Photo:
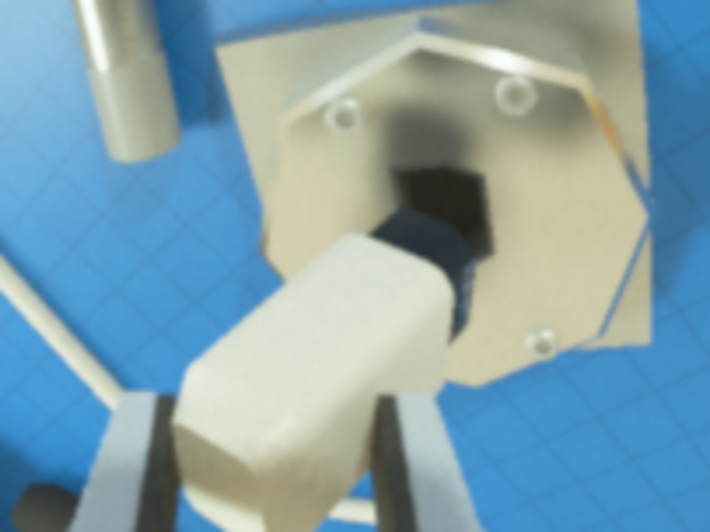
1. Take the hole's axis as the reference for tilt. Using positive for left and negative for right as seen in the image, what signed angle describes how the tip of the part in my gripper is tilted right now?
-28°
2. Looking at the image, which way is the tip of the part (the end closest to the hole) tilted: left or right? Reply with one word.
right
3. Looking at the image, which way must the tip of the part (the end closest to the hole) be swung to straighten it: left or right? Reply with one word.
left
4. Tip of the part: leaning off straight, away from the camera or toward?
Toward
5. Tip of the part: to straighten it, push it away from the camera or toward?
Away
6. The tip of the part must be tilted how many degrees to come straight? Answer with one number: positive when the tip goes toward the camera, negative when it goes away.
-6°
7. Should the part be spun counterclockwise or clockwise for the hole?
Counterclockwise
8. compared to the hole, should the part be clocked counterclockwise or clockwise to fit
counterclockwise
